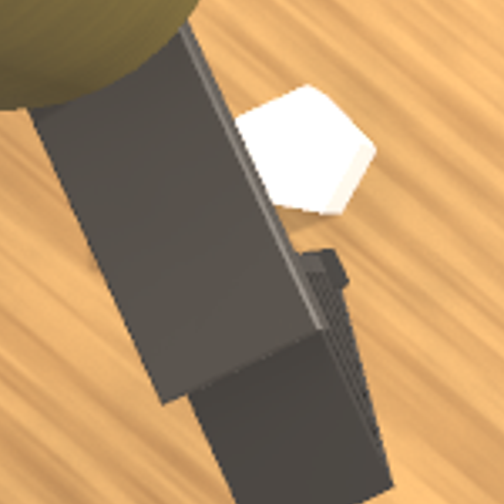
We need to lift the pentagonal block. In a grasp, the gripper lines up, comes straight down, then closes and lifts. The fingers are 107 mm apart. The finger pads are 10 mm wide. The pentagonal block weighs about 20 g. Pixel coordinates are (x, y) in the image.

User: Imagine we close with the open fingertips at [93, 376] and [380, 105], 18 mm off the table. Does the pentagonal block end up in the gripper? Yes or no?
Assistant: Yes
